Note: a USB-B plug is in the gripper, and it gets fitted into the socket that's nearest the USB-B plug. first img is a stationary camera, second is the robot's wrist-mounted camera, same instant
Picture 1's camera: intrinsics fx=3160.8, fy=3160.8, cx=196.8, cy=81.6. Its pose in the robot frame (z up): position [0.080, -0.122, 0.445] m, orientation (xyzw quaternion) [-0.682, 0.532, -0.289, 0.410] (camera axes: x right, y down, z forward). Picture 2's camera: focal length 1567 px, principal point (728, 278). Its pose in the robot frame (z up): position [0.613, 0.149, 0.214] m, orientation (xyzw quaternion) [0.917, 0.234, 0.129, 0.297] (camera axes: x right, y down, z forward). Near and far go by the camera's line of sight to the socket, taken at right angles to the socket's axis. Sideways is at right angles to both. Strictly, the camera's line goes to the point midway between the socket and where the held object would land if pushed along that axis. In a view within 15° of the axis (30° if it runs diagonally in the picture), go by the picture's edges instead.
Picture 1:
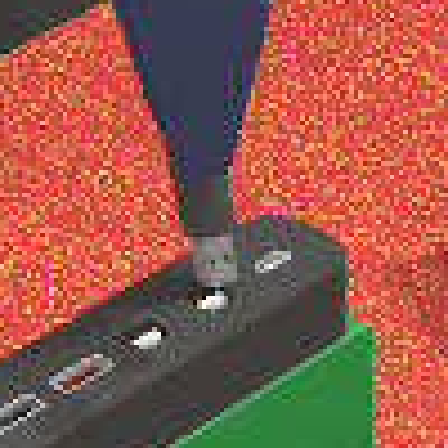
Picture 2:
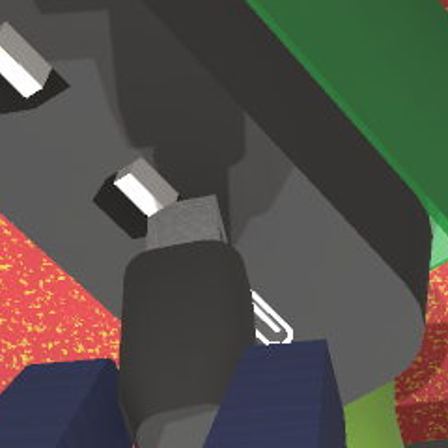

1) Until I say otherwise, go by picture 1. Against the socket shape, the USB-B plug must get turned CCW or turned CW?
CCW
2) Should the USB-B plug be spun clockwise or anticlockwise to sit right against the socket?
anticlockwise
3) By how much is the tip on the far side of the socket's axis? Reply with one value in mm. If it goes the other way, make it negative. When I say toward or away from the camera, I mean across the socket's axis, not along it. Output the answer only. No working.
5.2
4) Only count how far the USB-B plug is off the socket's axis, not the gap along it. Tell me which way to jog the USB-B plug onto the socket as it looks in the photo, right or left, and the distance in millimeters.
Left, 2.1 millimeters
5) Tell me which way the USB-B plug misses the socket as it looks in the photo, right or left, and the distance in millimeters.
Right, 2.1 millimeters
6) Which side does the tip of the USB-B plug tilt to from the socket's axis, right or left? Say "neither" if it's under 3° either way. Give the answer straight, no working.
Right
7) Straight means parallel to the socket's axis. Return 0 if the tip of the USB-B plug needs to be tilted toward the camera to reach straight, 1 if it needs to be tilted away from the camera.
1
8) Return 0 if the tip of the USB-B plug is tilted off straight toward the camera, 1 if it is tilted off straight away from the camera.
0
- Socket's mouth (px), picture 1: (211, 297)
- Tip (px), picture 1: (220, 278)
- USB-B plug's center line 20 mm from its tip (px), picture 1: (202, 194)
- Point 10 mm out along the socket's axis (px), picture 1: (209, 258)
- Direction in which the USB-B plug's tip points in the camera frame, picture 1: [0.19, 0.92, 0.34]
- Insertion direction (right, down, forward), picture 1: [0.04, 0.87, 0.50]
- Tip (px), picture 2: (189, 232)
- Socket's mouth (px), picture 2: (141, 203)
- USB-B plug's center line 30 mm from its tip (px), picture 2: (190, 385)
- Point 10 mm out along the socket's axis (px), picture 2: (122, 258)
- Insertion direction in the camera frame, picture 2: [-0.10, -0.60, 0.79]
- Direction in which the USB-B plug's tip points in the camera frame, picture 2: [-0.29, -0.50, 0.82]
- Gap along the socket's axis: 1.2 mm
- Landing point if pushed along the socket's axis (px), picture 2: (190, 225)
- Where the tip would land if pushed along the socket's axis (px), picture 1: (220, 283)
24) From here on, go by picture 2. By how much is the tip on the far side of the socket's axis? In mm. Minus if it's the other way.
1.0
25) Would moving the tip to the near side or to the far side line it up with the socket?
Near side
